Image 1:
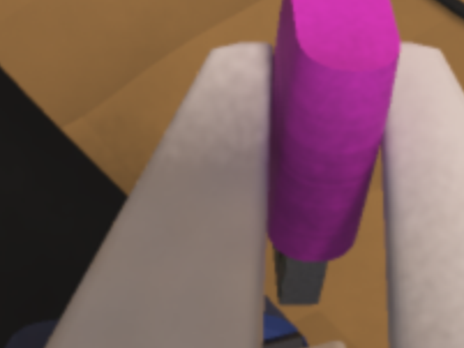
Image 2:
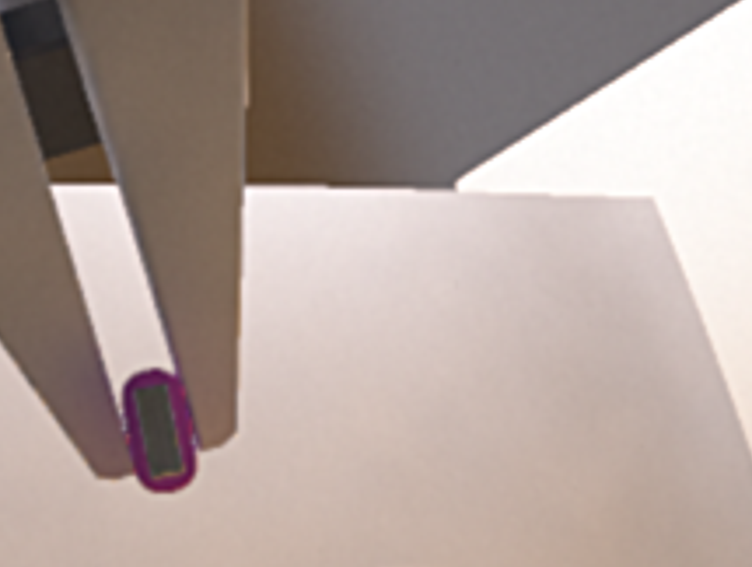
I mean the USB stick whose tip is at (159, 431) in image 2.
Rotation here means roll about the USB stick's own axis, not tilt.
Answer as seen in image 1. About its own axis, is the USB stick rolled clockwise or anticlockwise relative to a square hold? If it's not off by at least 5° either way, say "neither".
anticlockwise
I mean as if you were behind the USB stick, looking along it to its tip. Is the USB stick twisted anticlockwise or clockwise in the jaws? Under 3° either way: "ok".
anticlockwise
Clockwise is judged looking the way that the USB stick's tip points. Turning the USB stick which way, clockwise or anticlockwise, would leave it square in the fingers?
clockwise
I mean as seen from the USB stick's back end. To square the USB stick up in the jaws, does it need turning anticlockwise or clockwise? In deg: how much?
clockwise, 6°
